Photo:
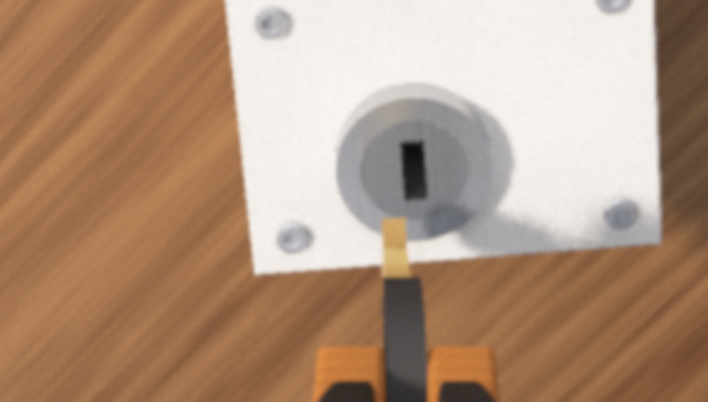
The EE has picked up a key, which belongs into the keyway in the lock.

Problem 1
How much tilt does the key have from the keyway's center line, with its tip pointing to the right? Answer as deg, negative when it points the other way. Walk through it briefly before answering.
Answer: Tip at x=393, y=234
30 mm back along its center line: x=401, y=355
If it were straight, that would be at x=397, y=378
The difference has a component of 5.5 px to the right
At about 9.66 px/mm, that's 5.5 / 9.66 = 0.6 mm
Its rear end leans asin(0.6 / 30) = 1° that way, so its tip points to the left
=> -1
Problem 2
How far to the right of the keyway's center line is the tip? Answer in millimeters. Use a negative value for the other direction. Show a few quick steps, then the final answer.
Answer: Tip at x=393, y=234, keyway at x=414, y=170
Gap along the axis ≈ 8.1 mm
Pushed straight in, it lands at x=392, y=202
Its miss has a component of 23.2 px to the left
Scale that way ≈ 7.85 px/mm
Offset = 23.2 / 7.85 = 3.0 mm
=> -3.0
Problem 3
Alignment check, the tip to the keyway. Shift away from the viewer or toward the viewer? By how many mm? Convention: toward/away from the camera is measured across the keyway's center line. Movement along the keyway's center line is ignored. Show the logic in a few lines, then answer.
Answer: Tip at x=393, y=234, keyway at x=414, y=170
Gap along the axis ≈ 8.1 mm
Pushed straight in, it lands at x=392, y=202
Its miss has a component of 30.9 px away from the viewer
Scale that way ≈ 7.16 px/mm
Offset = 30.9 / 7.16 = 4.3 mm
=> 4.3 mm toward
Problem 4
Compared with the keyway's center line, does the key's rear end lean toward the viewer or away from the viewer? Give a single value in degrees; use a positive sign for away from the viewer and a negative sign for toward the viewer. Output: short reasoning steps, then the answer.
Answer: If it were straight, the key would be seen about 29° from end-on
It's seen about 24° from end-on
Its rear end leans 29 - 24 = 5° toward the viewer, so its tip points away from the viewer
=> -5
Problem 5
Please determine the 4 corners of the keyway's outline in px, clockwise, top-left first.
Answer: x=399, y=142, x=423, y=140, x=428, y=198, x=404, y=200
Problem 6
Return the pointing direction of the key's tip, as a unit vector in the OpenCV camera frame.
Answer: [-0.04, -0.17, 0.99]
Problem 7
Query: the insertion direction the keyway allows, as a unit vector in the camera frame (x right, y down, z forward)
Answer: [-0.02, -0.25, 0.97]
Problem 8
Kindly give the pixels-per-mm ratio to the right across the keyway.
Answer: 7.9
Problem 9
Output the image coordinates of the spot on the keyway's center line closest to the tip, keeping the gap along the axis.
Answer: x=415, y=201
